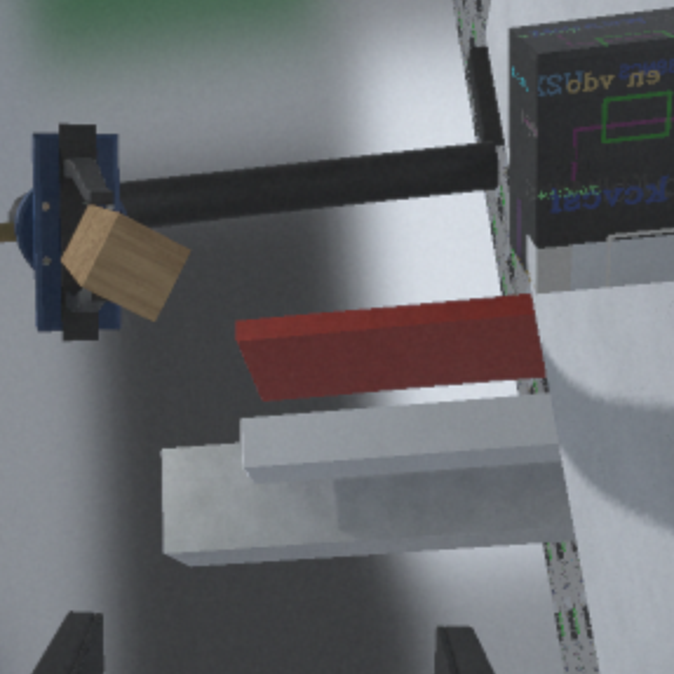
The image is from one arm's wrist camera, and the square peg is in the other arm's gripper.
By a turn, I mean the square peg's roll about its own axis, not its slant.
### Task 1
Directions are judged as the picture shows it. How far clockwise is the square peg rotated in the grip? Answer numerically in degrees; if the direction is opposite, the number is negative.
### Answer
27.4

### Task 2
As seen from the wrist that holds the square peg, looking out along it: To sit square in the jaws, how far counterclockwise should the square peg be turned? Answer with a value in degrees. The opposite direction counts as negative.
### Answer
-27.4

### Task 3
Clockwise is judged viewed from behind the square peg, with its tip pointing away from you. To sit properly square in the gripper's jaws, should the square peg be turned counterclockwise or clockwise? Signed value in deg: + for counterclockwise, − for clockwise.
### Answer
-27.4

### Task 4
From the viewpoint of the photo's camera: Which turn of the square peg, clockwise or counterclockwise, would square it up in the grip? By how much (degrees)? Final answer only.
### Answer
27.4 degrees counterclockwise
